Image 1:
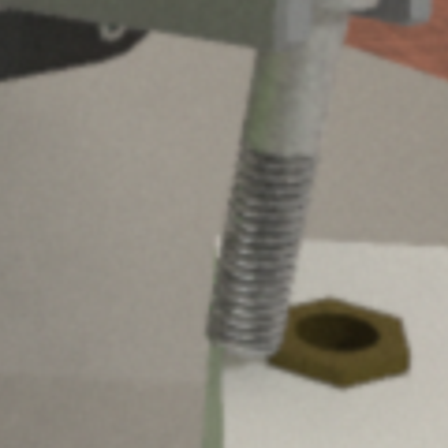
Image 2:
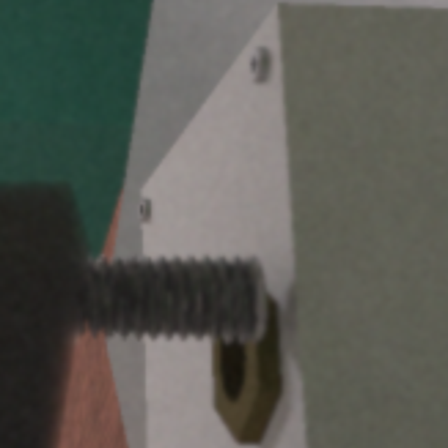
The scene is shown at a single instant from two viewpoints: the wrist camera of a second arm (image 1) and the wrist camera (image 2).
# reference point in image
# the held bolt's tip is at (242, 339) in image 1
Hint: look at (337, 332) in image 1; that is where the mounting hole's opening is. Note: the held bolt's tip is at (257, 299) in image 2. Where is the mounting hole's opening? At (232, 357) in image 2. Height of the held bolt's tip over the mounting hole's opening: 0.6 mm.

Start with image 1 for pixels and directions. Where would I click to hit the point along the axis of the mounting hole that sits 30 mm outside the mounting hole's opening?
(360, 110)
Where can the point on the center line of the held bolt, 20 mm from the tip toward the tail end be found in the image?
(270, 193)
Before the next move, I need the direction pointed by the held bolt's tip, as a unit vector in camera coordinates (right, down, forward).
[-0.15, 0.90, 0.41]
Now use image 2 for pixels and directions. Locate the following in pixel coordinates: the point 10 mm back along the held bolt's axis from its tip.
(163, 297)
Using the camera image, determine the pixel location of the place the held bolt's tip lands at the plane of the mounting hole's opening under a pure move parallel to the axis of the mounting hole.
(263, 299)
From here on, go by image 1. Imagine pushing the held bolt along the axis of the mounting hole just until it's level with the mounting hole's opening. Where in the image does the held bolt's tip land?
(241, 343)
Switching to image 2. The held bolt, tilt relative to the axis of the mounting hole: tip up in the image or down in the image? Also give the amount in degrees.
2° up
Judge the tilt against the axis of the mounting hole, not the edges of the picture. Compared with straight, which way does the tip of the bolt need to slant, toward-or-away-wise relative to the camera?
Away from the camera
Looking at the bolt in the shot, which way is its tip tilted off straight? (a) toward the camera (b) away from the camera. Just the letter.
a
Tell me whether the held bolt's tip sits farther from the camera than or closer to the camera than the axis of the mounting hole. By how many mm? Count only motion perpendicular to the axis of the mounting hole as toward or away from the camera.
11.3 mm closer
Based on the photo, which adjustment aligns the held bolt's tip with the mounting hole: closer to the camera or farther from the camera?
Farther
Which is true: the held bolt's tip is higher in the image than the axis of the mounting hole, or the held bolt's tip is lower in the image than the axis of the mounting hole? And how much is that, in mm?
6.8 mm higher
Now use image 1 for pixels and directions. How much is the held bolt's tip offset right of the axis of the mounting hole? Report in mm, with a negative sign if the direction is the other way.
-11.8
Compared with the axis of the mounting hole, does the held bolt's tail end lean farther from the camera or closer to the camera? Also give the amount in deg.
1° farther
